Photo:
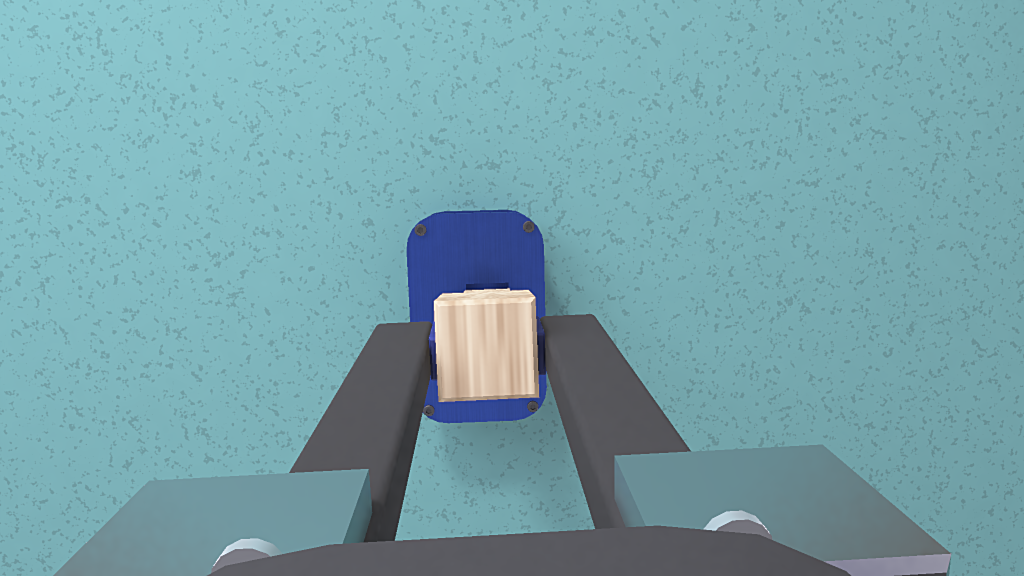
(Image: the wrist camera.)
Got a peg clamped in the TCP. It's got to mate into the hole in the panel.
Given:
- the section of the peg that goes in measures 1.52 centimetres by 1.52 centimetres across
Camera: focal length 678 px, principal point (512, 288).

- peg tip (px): (488, 311)
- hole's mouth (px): (487, 304)
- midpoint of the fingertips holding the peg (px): (487, 337)
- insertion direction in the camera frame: [-0.04, -0.15, 0.99]
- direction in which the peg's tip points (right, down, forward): [-0.03, -0.05, 1.00]
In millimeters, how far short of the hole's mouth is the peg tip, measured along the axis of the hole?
Hard to tell from nearly end-on: about 2 to 28 mm. A side view would help.
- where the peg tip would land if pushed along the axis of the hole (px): (487, 302)
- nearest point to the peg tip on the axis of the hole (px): (488, 313)
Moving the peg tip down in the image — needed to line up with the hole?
yes
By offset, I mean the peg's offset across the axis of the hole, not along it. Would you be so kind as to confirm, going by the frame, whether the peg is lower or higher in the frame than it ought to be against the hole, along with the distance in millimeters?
Higher, 1 mm
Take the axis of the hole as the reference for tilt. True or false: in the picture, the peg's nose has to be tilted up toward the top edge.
True
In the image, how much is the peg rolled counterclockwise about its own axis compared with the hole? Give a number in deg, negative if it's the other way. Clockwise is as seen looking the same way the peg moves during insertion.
0.6
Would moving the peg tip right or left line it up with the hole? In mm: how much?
0 mm
